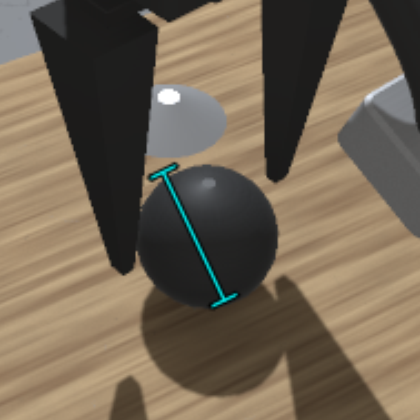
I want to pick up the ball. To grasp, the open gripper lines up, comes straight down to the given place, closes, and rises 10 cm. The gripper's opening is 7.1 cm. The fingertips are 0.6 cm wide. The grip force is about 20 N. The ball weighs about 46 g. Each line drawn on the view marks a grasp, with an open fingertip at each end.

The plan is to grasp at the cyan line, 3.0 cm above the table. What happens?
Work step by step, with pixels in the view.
Open fingertips: (163, 172) and (224, 300)
Way in: clear.
The fingers overlap it by 2.2 cm from their tips.
Width at the pads: 5.0 cm
Once gripped, the pads press on it about 15° from head-on.
Weight: about 46 g
Center of mass: (207, 236), 0.6 cm horizontally from the middle of where it's gripped
The pads can hold that.
Answer: It's held firmly, and lifts cleanly.
